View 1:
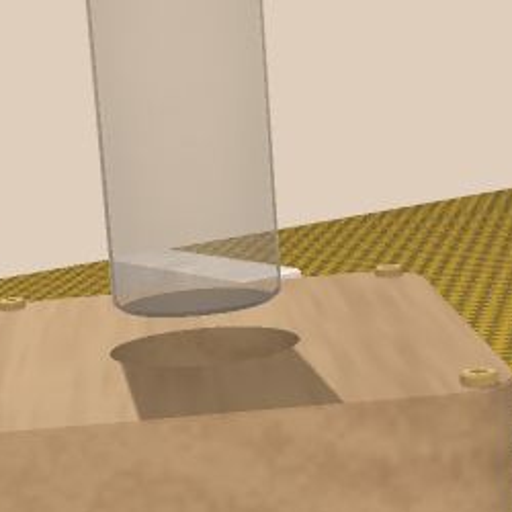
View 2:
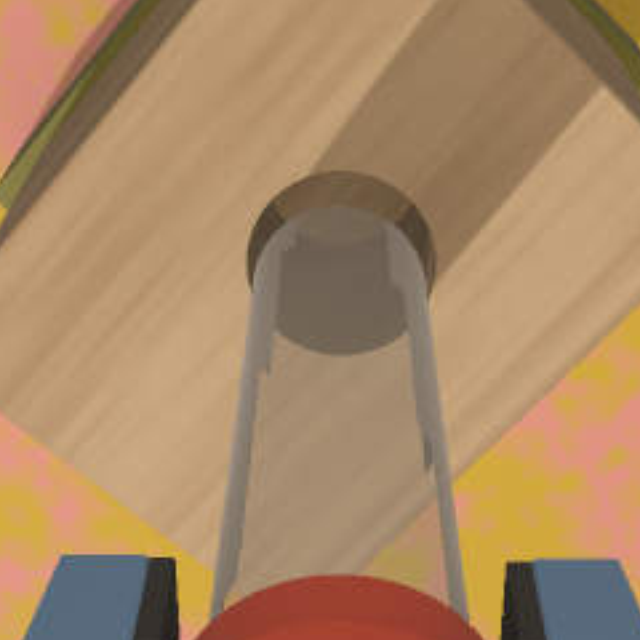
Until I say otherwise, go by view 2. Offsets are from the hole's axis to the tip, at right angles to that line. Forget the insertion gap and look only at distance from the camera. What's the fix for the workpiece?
Move it toward the camera.
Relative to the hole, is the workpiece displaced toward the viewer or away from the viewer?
Away from the viewer
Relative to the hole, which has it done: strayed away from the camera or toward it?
away
